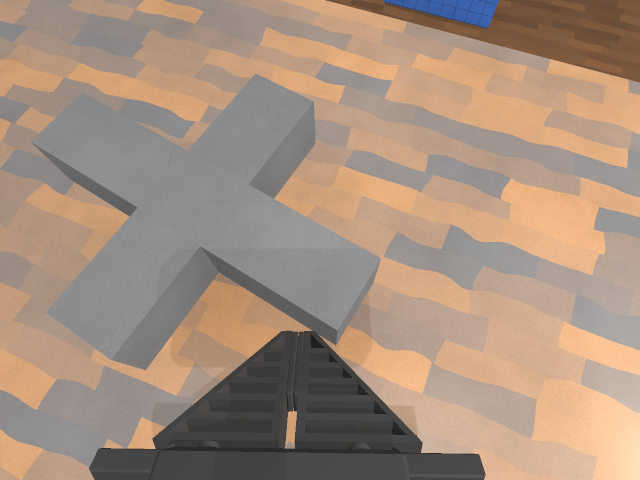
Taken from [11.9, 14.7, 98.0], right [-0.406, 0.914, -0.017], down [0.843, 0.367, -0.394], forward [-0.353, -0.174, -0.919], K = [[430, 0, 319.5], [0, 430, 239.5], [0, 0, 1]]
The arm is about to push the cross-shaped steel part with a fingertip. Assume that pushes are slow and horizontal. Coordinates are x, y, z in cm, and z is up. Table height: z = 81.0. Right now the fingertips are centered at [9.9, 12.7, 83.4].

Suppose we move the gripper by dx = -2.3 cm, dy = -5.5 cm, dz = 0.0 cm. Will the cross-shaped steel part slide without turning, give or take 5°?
Yes.

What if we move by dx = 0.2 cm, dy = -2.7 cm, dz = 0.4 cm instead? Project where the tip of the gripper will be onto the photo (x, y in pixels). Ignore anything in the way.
[221, 310]
